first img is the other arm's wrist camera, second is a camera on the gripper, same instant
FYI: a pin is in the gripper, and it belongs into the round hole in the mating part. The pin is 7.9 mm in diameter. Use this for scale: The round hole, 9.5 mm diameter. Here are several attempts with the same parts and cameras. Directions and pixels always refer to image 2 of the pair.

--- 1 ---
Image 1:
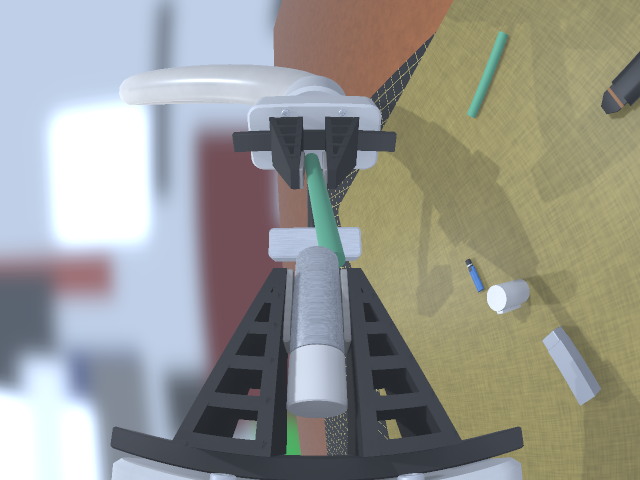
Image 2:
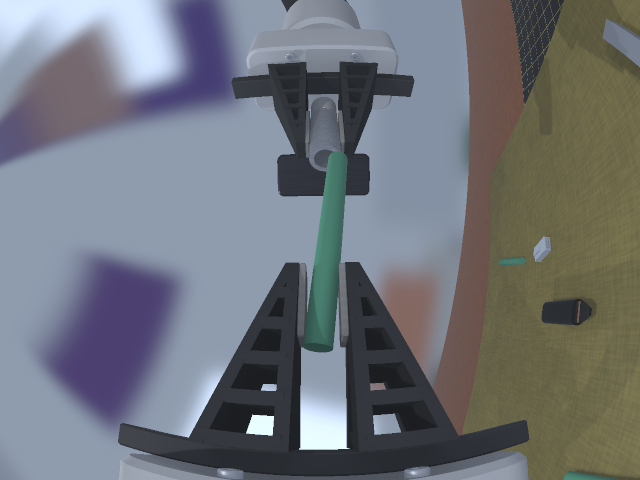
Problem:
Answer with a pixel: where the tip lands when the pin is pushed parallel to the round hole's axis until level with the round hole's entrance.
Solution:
(337, 158)

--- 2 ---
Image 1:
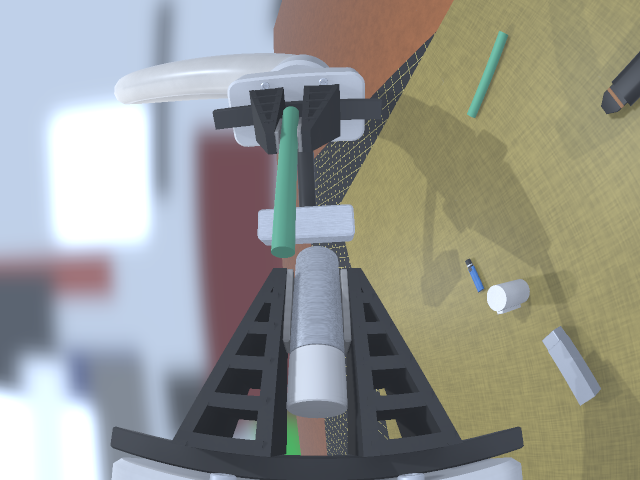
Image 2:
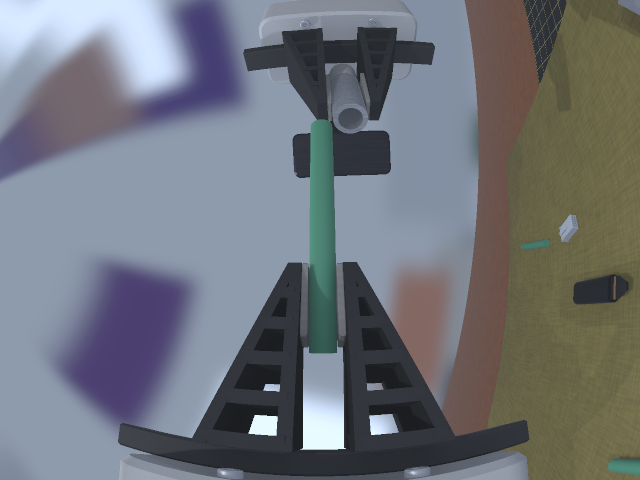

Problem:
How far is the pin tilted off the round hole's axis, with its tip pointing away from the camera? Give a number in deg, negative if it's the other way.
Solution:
-19

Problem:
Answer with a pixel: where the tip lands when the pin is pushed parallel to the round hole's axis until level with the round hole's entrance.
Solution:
(321, 121)

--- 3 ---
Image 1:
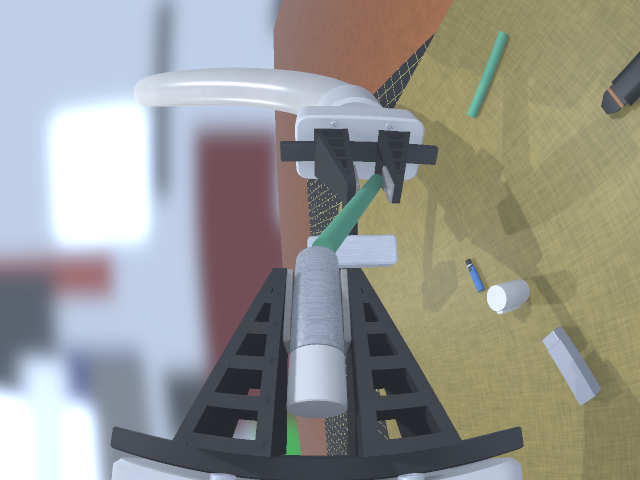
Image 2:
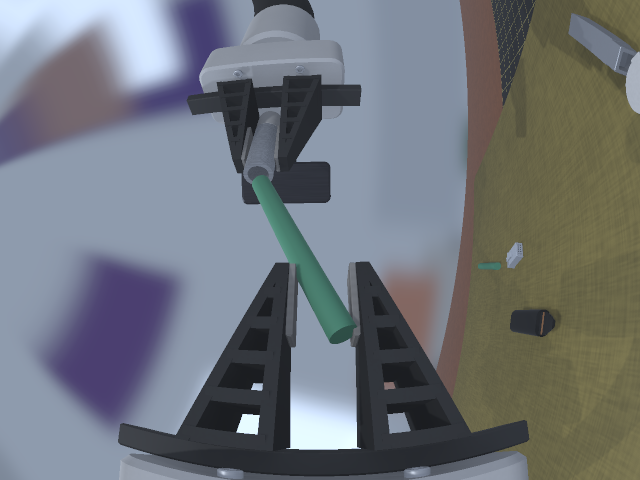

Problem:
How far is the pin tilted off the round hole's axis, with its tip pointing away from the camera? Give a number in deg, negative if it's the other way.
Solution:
16

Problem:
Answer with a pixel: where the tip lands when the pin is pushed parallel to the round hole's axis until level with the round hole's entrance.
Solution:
(262, 175)

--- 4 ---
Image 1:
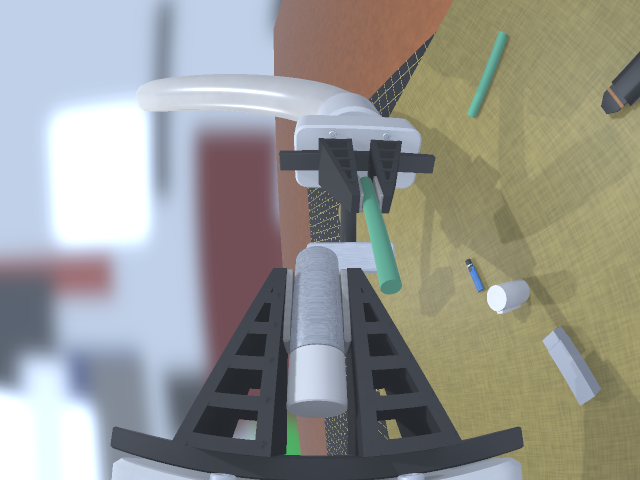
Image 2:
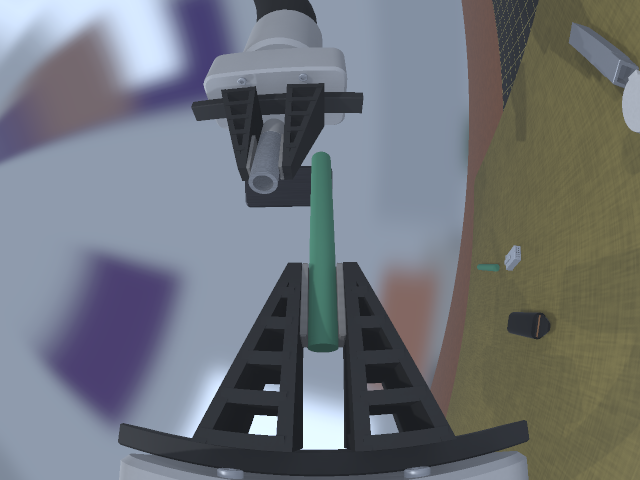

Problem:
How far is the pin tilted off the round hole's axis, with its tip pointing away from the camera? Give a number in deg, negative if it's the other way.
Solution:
1

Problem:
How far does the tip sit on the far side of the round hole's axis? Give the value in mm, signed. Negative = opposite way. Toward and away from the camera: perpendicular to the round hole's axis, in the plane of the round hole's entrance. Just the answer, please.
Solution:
-17.2

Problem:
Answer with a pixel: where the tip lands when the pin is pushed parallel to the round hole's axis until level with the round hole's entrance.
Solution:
(321, 158)
